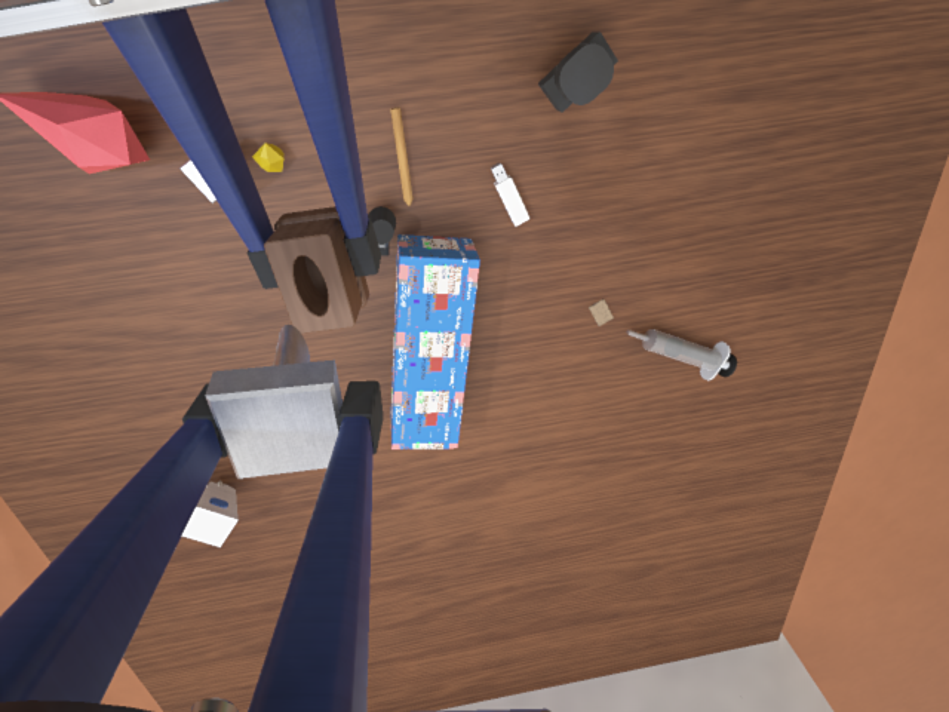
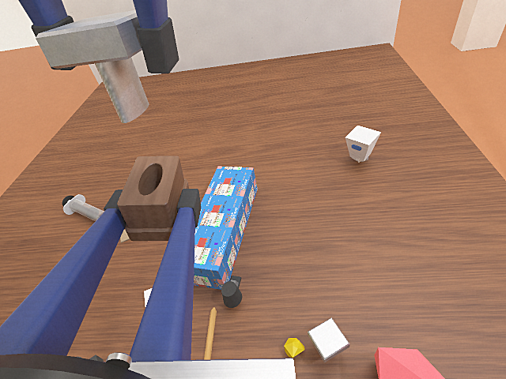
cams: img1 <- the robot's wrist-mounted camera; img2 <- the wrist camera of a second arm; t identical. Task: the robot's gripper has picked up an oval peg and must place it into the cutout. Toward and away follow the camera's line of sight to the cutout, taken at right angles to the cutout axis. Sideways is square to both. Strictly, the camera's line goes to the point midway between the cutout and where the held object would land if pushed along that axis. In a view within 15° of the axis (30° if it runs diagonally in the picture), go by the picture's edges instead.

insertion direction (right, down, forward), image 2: [0.00, 0.72, 0.69]
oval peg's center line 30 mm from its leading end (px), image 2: (101,29)
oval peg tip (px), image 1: (294,353)

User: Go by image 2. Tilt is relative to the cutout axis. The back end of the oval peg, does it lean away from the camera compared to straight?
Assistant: Yes

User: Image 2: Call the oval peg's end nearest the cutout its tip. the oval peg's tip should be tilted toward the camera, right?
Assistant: no

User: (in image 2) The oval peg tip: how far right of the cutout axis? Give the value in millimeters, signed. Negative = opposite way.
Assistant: 2

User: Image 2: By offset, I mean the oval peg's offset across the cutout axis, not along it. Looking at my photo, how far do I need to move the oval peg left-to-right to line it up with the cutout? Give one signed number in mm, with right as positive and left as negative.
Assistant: -2 mm
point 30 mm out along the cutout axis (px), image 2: (131,119)
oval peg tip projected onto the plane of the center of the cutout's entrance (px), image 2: (153,168)
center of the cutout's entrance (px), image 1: (311,287)

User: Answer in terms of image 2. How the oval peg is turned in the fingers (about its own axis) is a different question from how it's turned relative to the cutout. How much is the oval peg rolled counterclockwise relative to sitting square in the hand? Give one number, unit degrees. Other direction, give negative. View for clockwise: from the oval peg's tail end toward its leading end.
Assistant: -0.4

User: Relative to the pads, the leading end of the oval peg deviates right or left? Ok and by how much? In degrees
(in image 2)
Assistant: right, 8.4°

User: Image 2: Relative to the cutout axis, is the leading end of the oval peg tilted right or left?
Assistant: right

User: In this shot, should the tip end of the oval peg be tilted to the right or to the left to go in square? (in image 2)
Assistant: It should be tilted to the left.

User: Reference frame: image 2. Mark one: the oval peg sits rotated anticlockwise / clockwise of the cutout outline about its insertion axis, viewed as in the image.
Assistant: clockwise

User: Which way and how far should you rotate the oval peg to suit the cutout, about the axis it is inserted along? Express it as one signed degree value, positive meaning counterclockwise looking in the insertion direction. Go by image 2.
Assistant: +7.7°
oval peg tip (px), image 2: (135,112)
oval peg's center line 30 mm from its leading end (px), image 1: (283,427)
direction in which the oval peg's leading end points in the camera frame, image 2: [0.15, 0.78, 0.61]
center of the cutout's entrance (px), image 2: (150,177)
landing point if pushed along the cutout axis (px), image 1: (318,305)

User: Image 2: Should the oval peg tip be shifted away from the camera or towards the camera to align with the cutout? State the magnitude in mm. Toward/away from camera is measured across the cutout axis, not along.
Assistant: towards, 6 mm
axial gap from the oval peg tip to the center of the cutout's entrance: 29 mm
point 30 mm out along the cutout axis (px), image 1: (285,334)
